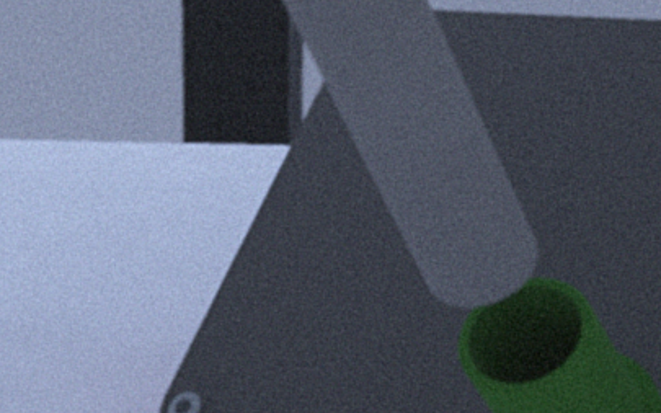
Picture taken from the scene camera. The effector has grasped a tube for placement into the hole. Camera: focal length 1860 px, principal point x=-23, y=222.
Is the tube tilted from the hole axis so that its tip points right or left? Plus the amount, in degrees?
left, 5°
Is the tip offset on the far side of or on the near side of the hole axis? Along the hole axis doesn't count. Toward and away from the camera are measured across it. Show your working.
Tip at x=481, y=263, hole at x=524, y=333
Gap along the axis ≈ 9.8 mm
Pushed straight in, it lands at x=509, y=308
Its miss has a component of 28.9 px to the far side
Scale that way ≈ 6.75 px/mm
Offset = 28.9 / 6.75 = 4.3 mm
Final answer: far side
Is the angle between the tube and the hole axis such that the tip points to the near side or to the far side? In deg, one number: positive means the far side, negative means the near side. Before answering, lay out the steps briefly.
Tip at x=481, y=263
30 mm back along its center line: x=394, y=80
If it were straight, that would be at x=383, y=107
The difference has a component of 19.2 px to the far side
At about 6.57 px/mm, that's 19.2 / 6.57 = 2.9 mm
Its back end leans asin(2.9 / 30) = 6° that way, so its tip points to the near side
Final answer: -6
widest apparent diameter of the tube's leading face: 116 px
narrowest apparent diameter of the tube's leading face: 79 px
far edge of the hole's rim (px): x=499, y=295
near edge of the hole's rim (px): x=549, y=374
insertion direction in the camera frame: [0.52, 0.56, 0.64]
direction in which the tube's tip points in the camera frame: [0.47, 0.67, 0.58]
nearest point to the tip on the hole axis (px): x=495, y=288
